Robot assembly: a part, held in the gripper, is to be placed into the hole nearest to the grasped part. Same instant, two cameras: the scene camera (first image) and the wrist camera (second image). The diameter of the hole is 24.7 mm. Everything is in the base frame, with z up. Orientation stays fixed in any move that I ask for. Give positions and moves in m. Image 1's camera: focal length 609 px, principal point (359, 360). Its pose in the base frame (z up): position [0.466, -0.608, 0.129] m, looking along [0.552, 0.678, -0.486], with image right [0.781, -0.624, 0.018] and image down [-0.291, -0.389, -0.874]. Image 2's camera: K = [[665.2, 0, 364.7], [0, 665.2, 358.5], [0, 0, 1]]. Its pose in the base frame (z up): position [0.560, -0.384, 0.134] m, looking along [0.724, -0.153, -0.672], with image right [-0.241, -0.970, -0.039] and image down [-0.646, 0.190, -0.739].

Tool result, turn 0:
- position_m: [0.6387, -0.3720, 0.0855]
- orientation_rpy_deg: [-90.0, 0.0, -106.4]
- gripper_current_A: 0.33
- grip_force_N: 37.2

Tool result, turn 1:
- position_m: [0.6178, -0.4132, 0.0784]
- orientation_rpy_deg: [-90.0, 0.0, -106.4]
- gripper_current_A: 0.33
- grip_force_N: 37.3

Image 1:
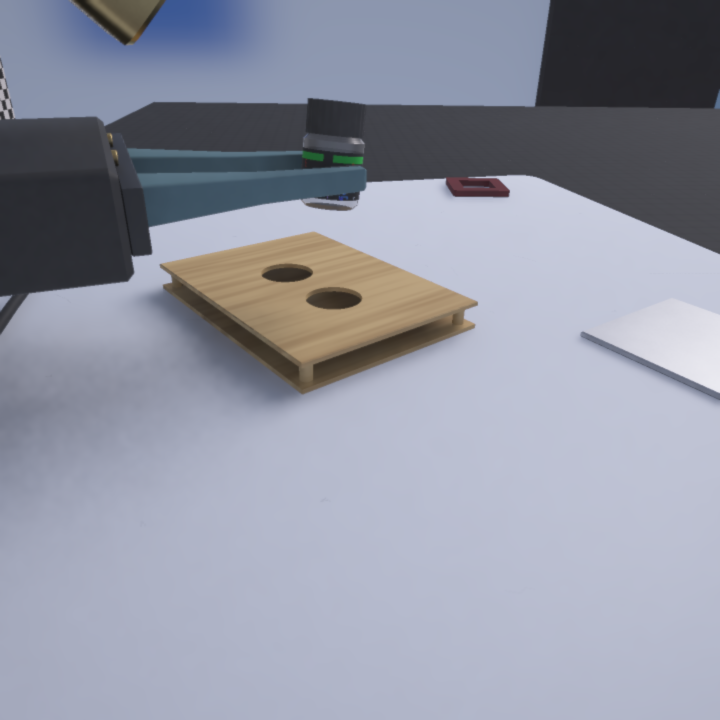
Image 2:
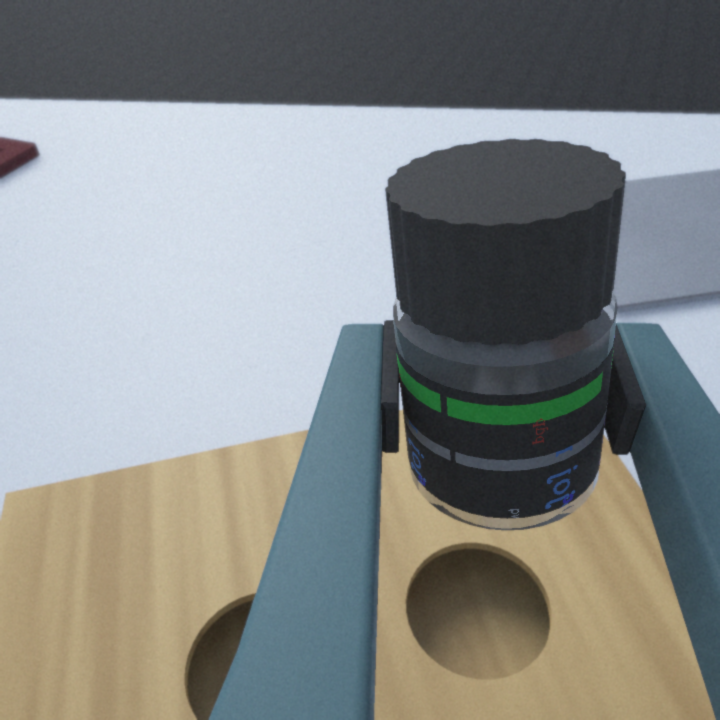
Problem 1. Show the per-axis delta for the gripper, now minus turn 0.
[-0.0209, -0.0412, -0.0071]

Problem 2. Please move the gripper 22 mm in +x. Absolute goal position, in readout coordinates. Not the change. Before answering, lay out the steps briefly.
Now at [0.6178, -0.4132, 0.0784]
Move by [0.0220, 0.0000, 0.0000]
x: 0.6178 + 0.0220 = 0.6398
y: -0.4132 + 0.0000 = -0.4132
z: 0.0784 + 0.0000 = 0.0784
Answer: [0.6398, -0.4132, 0.0784]

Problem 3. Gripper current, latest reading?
0.33 A
